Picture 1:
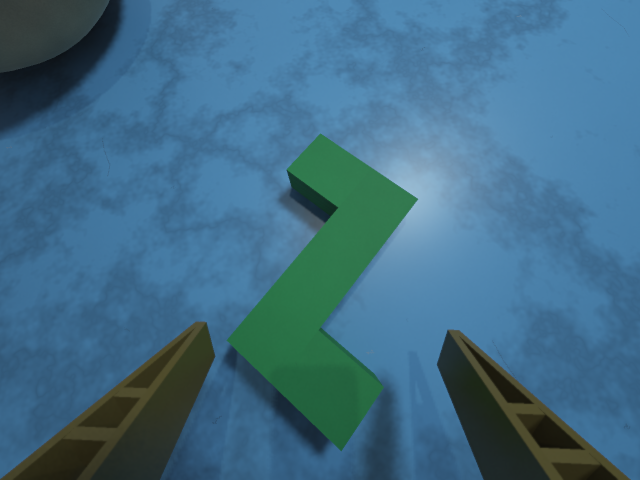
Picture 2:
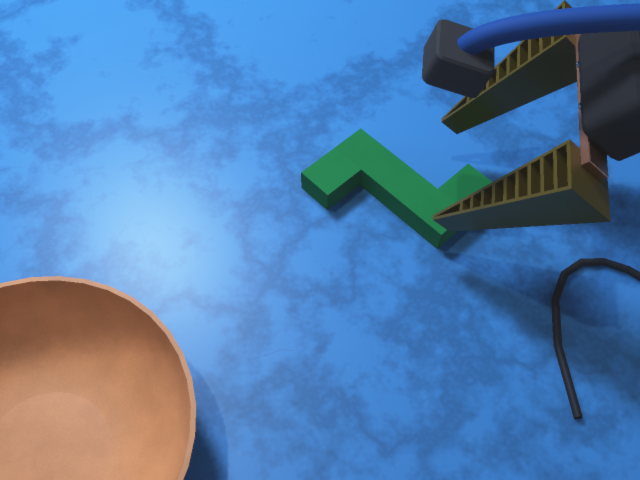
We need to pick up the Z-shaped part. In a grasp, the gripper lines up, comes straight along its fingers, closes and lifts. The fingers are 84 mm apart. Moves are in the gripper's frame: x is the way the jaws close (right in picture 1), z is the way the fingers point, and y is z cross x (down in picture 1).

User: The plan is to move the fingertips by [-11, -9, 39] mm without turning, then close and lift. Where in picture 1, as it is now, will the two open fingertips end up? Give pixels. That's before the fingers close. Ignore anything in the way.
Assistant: [222, 263] and [390, 267]

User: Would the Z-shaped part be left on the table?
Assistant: No

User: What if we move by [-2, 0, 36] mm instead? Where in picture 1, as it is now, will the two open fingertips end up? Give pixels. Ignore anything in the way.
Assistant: [238, 282] and [405, 286]

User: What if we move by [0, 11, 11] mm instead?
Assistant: [227, 337] and [425, 344]

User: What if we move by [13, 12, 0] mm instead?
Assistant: [250, 364] and [469, 372]

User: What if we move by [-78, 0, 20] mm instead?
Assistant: [63, 298] and [245, 303]
